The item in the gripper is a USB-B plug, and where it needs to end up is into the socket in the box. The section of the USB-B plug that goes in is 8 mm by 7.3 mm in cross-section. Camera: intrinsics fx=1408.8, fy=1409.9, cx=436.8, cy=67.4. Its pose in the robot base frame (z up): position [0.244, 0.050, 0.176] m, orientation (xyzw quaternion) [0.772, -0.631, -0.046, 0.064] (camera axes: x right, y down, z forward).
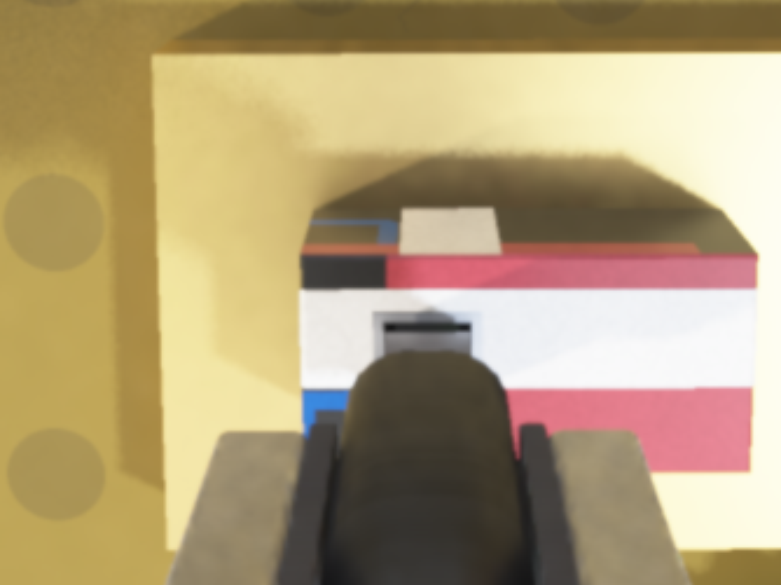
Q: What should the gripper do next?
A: It's lined up and straight, so push it straight in.
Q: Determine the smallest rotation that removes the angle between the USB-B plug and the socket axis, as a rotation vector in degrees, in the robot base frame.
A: [0, 0, 0]
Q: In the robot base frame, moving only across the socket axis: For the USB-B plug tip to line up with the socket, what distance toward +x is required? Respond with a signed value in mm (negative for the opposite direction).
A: 0
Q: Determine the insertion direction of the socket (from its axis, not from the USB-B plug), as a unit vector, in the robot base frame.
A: [0.00, 0.00, -1.00]
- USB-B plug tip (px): (427, 369)
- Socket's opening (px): (427, 361)
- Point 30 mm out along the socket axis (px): (428, 507)
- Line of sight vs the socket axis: 21 deg
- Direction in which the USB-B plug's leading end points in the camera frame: [-0.01, -0.16, 0.99]
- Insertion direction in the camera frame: [-0.01, -0.16, 0.99]
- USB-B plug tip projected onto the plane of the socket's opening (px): (427, 361)
